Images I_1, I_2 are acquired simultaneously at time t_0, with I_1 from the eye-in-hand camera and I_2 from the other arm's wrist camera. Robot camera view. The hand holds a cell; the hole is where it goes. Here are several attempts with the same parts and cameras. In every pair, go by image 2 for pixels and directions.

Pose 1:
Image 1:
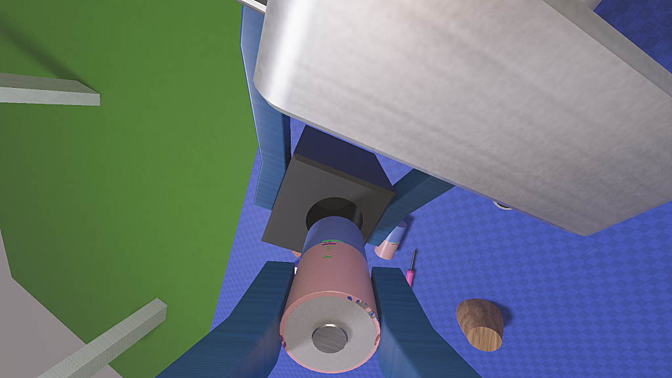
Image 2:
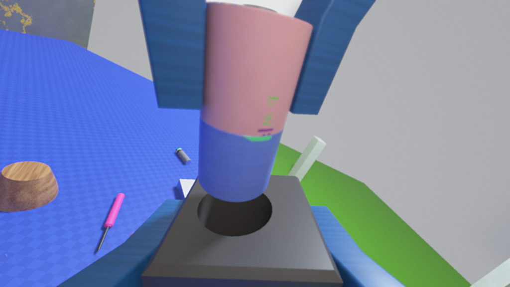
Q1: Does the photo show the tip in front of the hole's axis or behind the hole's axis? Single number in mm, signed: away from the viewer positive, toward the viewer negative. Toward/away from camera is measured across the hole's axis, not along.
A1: 3
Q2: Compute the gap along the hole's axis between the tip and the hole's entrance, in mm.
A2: 11

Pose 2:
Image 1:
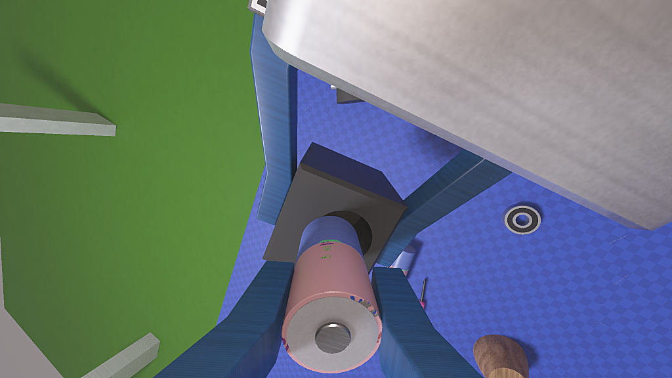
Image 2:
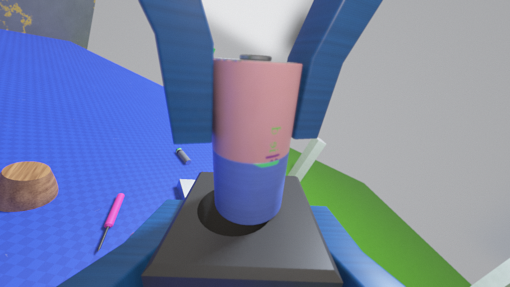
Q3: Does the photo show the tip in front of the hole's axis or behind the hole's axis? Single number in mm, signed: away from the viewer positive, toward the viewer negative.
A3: 3
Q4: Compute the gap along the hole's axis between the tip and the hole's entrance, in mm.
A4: 1

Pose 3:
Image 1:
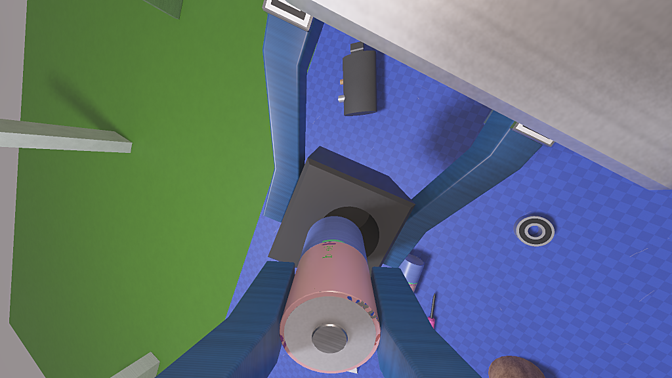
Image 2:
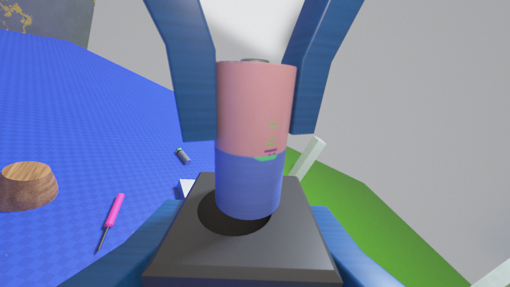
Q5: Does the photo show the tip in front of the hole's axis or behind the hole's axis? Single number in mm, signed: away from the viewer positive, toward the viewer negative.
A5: 5
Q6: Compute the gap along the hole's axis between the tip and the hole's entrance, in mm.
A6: 0

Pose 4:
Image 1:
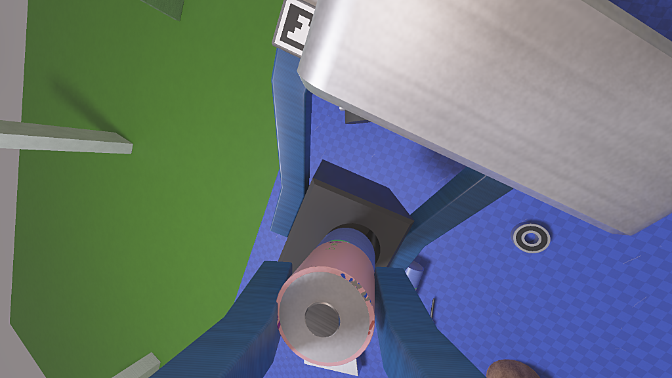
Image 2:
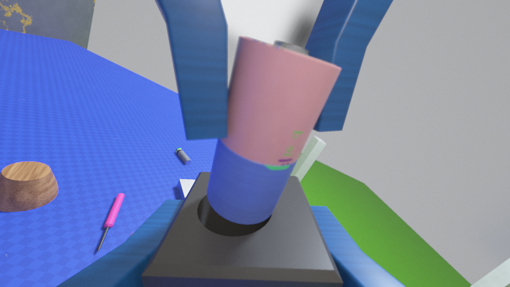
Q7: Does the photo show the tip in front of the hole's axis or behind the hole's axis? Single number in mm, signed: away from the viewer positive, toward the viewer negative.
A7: 1
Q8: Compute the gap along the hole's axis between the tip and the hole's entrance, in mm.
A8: 5

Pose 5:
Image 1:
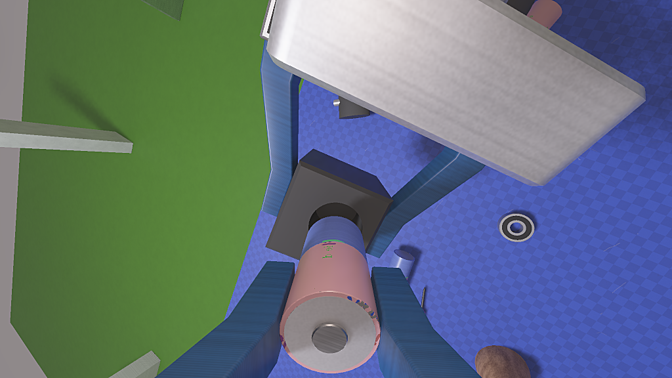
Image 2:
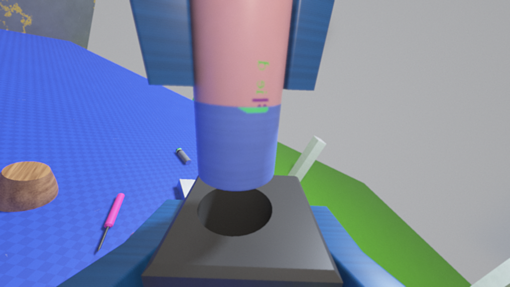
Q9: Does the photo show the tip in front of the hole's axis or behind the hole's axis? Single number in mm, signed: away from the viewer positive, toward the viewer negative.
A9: 0
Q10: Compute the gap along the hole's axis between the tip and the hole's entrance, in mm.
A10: 16
